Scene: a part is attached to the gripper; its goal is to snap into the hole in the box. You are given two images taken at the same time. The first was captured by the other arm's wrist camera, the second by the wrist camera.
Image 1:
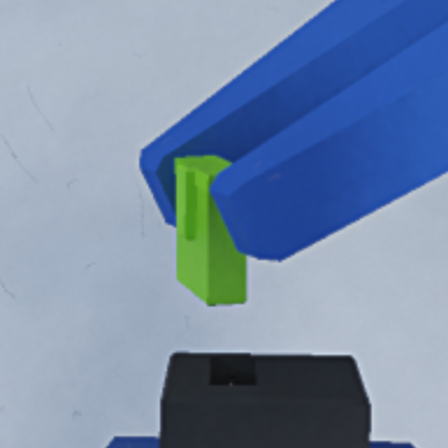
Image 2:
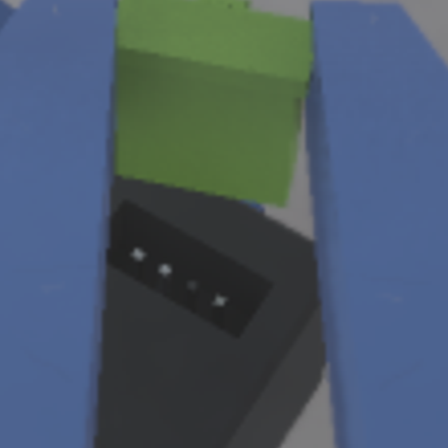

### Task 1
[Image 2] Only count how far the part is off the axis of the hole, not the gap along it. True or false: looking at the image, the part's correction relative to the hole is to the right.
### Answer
False
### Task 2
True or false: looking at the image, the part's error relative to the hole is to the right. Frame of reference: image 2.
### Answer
True
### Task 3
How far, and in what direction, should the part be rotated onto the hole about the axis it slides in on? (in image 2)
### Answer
19 degrees clockwise
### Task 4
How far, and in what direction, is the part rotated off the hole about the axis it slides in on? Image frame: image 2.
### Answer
19 degrees counterclockwise
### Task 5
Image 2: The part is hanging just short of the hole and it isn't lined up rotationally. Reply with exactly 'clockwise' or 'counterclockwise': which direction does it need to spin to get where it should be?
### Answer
clockwise
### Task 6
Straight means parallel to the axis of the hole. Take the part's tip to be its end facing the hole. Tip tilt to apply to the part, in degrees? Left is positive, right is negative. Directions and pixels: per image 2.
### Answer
+3°
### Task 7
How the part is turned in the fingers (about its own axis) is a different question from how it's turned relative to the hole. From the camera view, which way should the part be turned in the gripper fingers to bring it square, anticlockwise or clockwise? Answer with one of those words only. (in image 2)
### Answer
anticlockwise
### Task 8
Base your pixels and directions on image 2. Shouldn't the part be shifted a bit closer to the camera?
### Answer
Yes
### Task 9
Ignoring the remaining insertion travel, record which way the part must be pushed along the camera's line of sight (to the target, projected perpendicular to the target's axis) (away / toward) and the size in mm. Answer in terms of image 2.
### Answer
Toward, 2.7 mm
